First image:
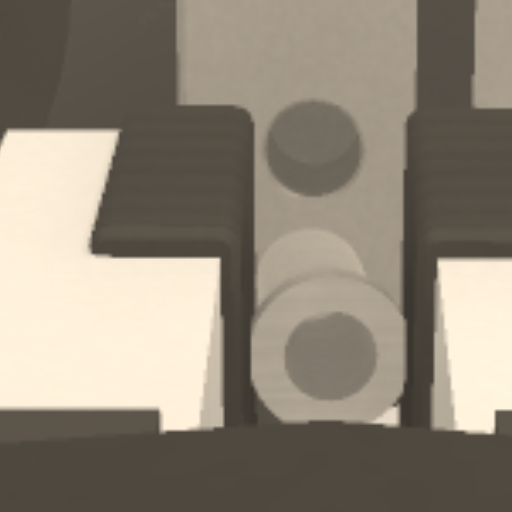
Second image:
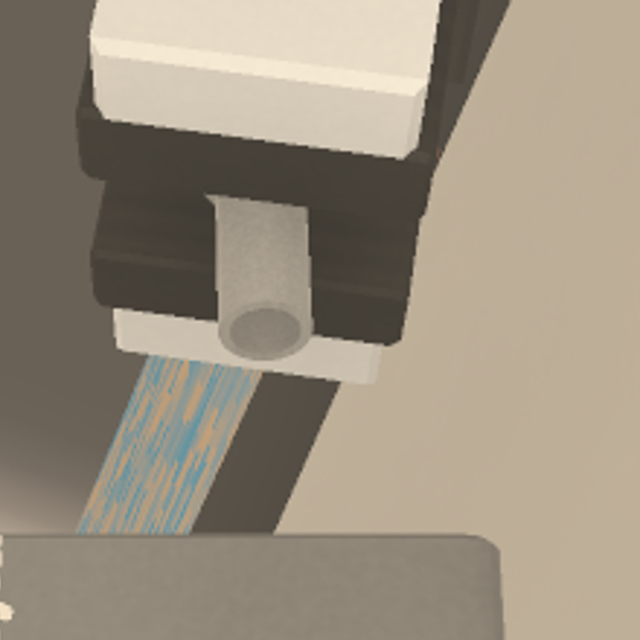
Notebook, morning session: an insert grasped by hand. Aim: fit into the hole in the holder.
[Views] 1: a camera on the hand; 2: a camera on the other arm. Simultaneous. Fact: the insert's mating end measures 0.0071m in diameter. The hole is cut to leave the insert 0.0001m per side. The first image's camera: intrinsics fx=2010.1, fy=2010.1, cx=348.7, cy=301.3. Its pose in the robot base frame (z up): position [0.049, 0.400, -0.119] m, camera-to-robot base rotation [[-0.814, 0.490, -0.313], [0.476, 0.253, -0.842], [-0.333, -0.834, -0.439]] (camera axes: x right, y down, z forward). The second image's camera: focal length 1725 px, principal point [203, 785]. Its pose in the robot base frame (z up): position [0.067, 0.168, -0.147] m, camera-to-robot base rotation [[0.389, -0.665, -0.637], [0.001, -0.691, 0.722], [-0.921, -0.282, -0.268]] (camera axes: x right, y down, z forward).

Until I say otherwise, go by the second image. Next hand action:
Swing the insert's rear end 4.7° to the near side, pivoting on its leading end. Move the insert 4.2 mm left. Then guide it straight in.
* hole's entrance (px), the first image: [313, 150]
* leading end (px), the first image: [309, 280]
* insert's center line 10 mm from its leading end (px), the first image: [321, 322]
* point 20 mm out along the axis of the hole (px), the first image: [310, 213]
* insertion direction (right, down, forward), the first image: [-0.01, -0.28, 0.96]
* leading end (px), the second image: [265, 331]
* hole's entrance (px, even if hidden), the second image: [210, 595]
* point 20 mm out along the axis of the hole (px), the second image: [210, 352]
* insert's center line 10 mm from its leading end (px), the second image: [261, 227]
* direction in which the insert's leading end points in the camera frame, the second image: [0.01, 0.92, -0.39]
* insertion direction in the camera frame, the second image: [0.00, 0.95, -0.31]
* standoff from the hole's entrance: 21.8 mm
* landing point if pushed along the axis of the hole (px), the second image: [268, 595]
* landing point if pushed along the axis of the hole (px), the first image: [312, 203]
